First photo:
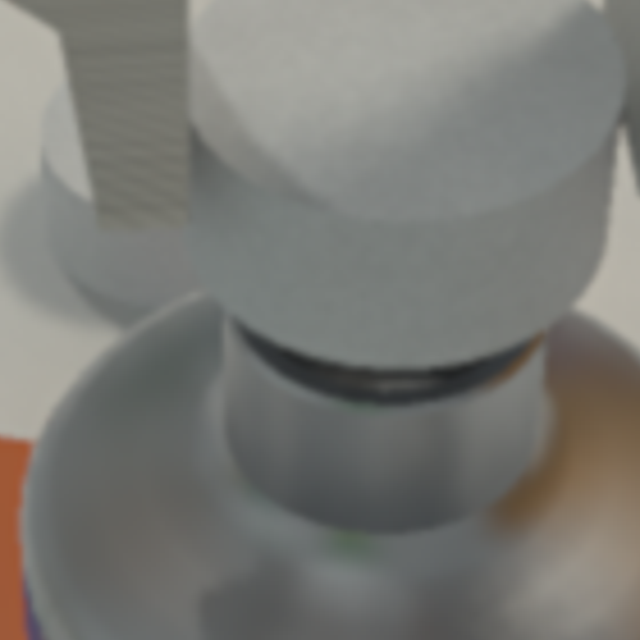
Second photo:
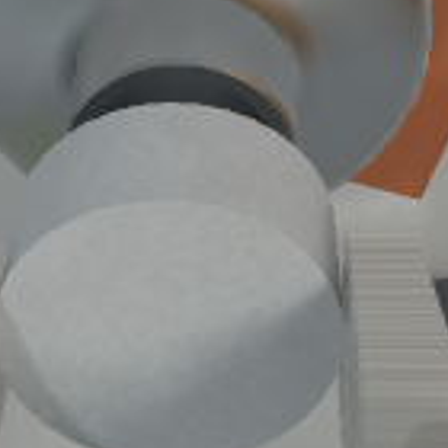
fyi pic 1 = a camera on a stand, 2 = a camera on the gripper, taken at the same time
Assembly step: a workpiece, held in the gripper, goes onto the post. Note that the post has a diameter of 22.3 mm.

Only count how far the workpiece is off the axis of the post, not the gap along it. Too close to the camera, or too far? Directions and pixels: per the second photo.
Too far.
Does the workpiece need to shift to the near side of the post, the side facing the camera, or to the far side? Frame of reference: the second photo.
near
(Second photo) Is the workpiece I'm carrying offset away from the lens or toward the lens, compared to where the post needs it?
It's offset away from the lens.
